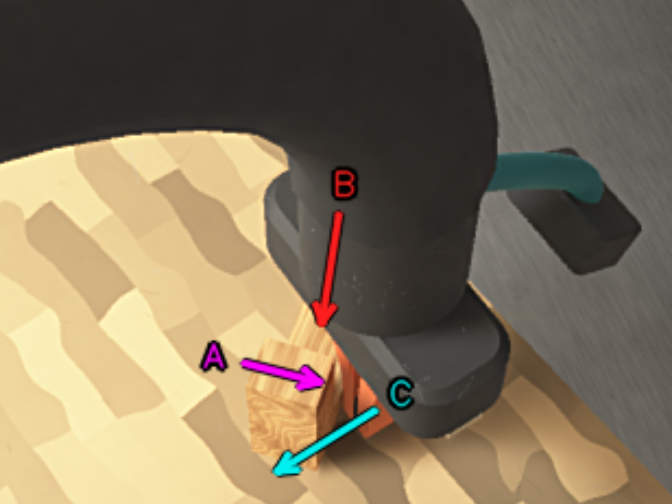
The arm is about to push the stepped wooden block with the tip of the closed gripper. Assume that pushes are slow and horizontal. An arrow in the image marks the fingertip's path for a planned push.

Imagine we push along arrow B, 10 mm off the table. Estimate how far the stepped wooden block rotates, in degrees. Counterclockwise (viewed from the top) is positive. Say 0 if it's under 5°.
0
